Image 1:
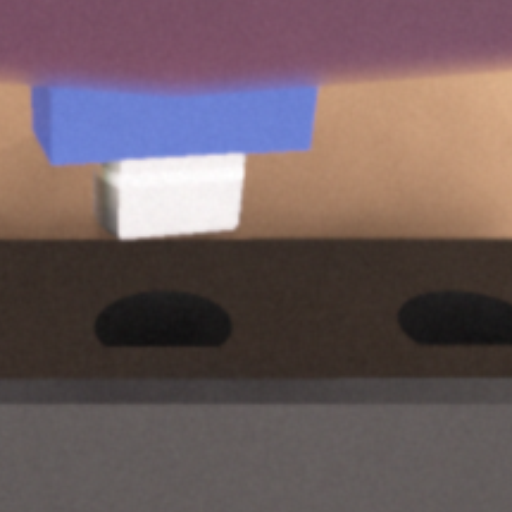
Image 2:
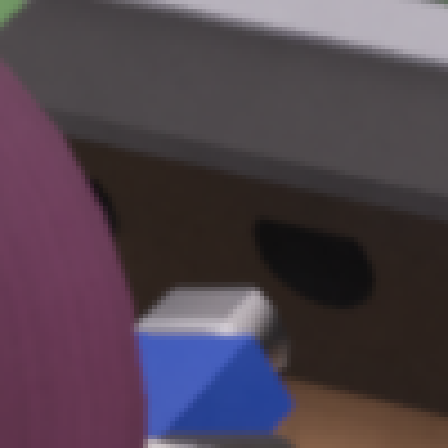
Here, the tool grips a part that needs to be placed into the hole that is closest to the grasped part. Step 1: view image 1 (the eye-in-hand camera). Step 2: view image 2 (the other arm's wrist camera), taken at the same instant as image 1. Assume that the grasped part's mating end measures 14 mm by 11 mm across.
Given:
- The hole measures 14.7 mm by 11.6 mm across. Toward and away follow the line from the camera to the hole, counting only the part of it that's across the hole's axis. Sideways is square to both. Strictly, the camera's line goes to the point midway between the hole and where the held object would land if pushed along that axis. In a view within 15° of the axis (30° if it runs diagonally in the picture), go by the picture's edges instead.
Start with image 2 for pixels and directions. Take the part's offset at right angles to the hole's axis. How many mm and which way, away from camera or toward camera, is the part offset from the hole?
2.6 mm toward the camera.
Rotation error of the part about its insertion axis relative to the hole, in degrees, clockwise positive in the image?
-18.1
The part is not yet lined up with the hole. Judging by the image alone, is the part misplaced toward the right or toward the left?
Toward the left
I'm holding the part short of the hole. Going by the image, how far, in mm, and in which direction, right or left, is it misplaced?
2.5 mm, left
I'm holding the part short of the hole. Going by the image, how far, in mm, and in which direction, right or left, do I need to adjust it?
2.5 mm, right
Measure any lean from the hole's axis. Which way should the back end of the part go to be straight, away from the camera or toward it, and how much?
Toward the camera, 2.5 degrees.
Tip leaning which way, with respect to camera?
Toward the camera.
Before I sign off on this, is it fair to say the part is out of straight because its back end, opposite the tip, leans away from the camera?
Yes
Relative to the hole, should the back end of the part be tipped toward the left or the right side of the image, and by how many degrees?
Toward the right side, 2.4 degrees
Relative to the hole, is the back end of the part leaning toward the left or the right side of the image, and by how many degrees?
Toward the left side, 2.4 degrees
